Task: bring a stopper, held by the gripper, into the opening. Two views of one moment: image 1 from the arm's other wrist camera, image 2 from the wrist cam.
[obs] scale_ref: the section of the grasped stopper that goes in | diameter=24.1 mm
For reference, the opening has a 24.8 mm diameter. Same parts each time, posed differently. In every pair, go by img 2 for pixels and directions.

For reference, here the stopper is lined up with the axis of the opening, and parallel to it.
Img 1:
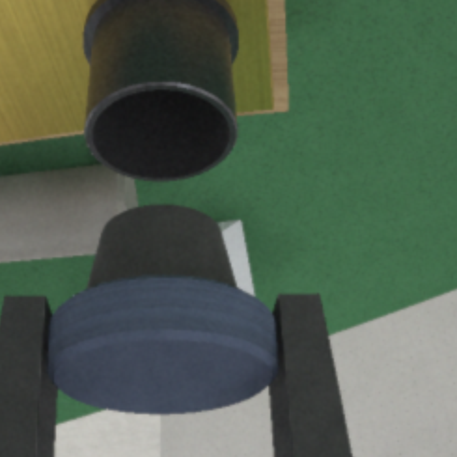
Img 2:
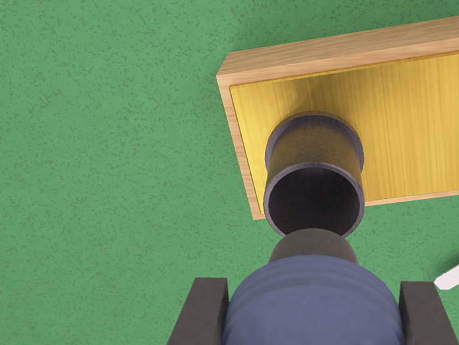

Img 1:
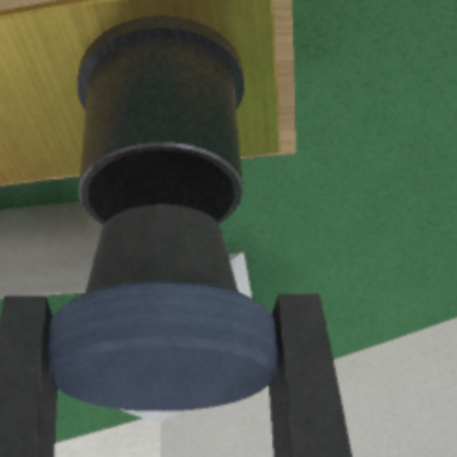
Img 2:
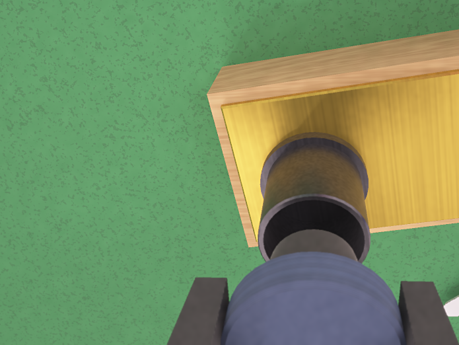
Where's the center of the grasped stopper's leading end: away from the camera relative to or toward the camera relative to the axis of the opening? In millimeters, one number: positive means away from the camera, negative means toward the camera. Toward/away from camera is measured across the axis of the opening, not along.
0
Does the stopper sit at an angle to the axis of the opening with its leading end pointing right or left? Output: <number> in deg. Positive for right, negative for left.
0
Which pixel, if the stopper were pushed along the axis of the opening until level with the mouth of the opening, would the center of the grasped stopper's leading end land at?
(313, 242)

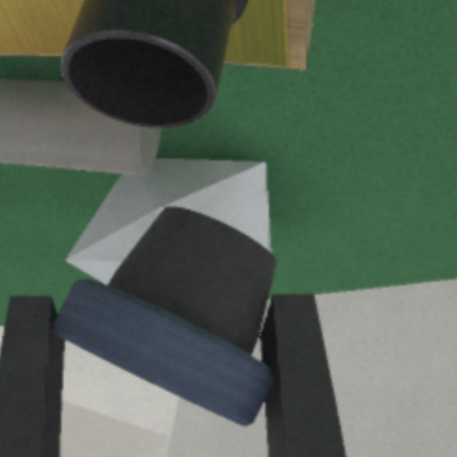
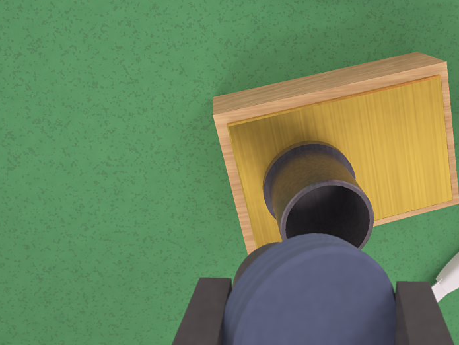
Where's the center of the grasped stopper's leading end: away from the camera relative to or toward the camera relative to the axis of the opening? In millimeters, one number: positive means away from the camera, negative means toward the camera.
-6
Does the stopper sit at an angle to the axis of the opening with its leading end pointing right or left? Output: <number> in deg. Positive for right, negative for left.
-17
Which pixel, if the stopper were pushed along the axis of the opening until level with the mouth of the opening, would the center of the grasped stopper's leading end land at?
(262, 228)
